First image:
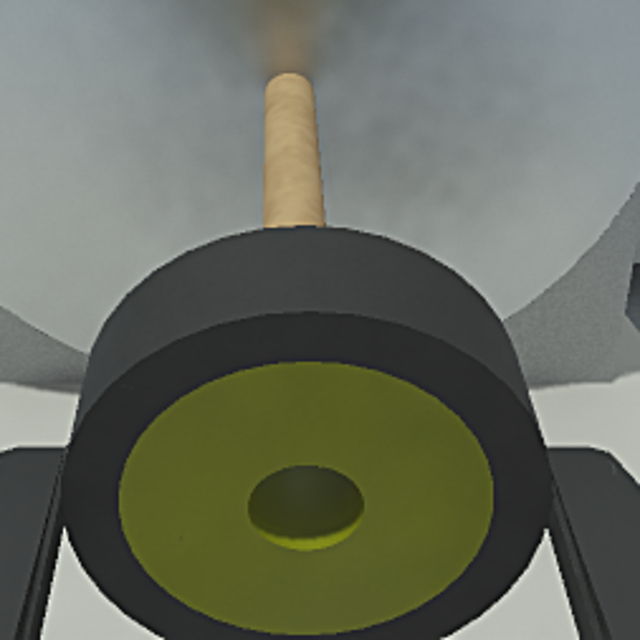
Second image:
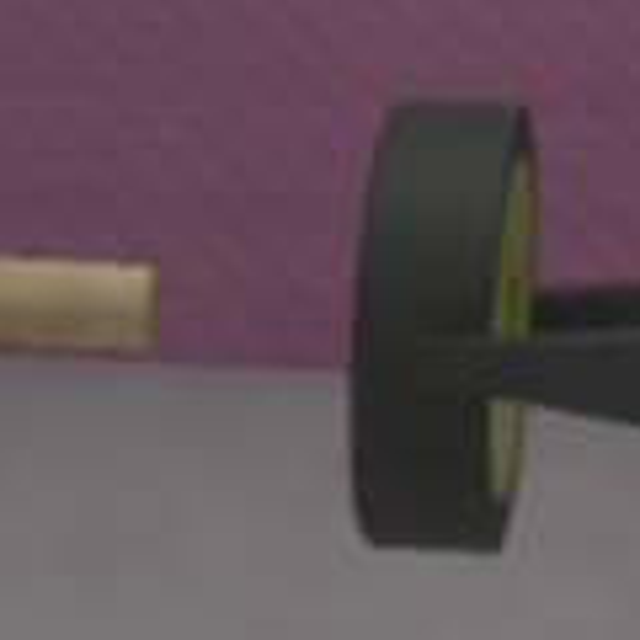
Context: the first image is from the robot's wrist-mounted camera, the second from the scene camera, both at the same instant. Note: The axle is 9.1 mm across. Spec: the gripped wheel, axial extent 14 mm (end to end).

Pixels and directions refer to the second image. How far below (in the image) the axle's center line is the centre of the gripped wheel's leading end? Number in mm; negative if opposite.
0.0
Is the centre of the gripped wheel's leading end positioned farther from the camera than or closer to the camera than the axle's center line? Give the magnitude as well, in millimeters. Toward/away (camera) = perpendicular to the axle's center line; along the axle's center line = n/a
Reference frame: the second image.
0.0 mm
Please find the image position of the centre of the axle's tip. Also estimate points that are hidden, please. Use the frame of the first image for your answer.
(296, 265)
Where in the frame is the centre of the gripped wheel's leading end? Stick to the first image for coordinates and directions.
(301, 403)
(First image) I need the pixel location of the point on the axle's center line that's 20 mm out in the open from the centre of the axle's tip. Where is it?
(300, 367)
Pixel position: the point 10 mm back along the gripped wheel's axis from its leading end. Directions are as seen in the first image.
(304, 473)
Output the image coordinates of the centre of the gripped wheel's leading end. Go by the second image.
(382, 320)
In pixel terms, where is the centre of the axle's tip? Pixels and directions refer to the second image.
(153, 308)
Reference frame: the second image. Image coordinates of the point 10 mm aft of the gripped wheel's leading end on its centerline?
(471, 324)
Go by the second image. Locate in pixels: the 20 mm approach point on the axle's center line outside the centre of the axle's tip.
(331, 317)
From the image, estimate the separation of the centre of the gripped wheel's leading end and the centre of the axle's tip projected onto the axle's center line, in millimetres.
25.8 mm
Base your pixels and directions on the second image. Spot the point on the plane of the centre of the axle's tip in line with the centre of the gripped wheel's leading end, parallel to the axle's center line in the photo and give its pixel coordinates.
(153, 308)
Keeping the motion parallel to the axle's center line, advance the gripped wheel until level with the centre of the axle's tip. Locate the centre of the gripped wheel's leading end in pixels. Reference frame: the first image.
(296, 265)
